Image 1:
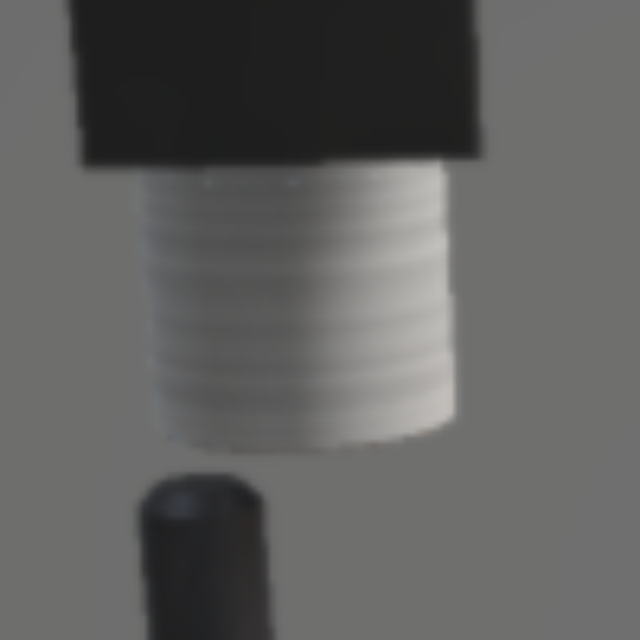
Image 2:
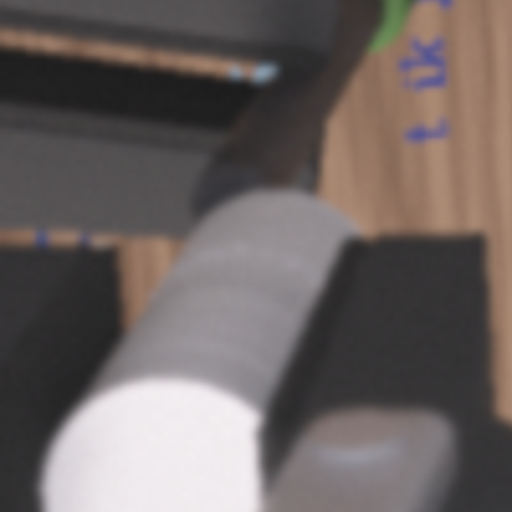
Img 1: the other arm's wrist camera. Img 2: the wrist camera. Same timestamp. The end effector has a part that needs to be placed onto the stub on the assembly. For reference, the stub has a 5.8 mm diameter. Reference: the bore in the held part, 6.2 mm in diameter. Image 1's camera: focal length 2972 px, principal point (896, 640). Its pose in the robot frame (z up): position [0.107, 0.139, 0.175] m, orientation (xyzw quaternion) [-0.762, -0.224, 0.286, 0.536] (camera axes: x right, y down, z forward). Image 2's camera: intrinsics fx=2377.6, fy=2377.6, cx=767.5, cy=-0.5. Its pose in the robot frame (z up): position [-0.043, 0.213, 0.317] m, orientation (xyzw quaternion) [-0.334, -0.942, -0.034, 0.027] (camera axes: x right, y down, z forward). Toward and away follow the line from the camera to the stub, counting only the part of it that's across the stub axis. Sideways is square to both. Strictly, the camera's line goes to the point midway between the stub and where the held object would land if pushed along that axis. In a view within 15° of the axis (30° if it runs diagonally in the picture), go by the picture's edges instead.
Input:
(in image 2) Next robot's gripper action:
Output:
Shift the part 6 mm to the left and 2 mm toward the viewer. Then slide it straight on.
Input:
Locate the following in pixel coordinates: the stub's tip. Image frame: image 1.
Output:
(198, 482)
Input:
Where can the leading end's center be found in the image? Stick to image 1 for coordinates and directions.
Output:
(308, 422)
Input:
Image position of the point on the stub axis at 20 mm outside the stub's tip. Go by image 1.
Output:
(164, 42)
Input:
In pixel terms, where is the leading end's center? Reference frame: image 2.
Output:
(281, 286)
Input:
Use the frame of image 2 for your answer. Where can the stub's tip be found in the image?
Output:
(229, 208)
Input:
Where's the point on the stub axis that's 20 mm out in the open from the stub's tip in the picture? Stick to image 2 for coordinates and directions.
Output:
(163, 311)
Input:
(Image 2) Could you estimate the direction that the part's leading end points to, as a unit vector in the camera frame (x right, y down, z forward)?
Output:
[-0.02, -0.23, 0.97]
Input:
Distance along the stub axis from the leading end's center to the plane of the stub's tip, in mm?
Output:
2 mm
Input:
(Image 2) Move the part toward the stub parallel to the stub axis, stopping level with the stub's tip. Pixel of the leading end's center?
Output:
(286, 277)
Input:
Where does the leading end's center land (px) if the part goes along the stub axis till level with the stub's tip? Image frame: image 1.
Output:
(310, 459)
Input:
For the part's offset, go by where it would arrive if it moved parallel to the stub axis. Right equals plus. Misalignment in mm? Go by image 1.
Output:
5 mm
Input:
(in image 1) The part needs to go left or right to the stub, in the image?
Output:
Left
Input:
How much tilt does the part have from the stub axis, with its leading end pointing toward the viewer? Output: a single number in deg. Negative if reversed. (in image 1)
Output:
0
